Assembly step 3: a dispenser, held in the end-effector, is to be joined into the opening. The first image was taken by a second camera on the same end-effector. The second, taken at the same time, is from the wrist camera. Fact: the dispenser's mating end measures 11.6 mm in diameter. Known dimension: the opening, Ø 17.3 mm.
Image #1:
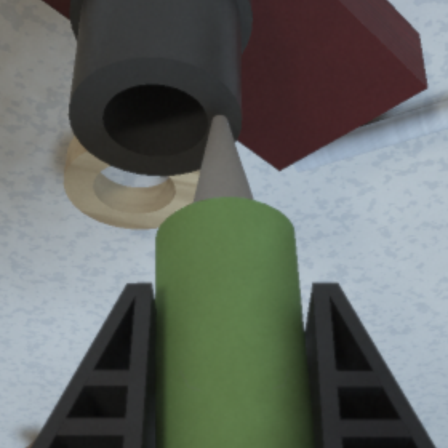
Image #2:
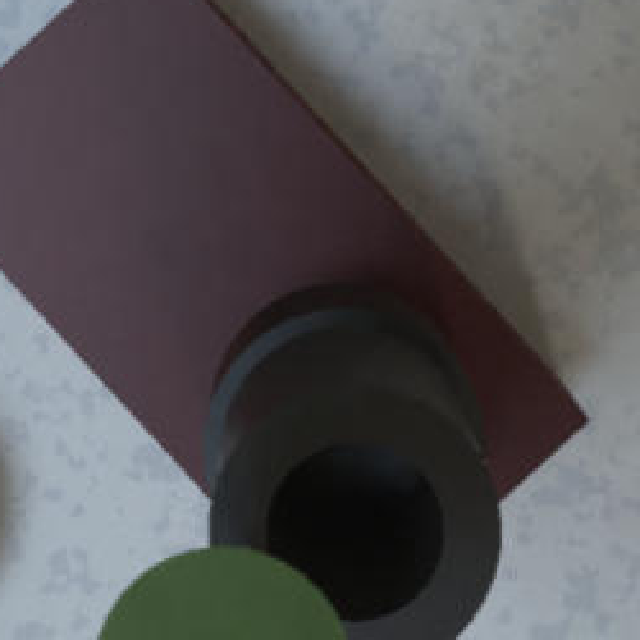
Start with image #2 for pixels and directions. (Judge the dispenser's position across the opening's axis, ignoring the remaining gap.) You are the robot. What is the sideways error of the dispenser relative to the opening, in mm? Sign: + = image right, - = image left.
-10.6 mm
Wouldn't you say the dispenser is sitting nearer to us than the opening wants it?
No
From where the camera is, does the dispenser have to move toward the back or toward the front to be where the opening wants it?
front
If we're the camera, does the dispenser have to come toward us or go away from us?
toward us
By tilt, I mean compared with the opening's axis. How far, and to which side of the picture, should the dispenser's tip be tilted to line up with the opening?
2° to the left
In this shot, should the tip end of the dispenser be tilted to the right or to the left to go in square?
It should be tilted to the left.
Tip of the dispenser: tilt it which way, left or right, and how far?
2° to the left
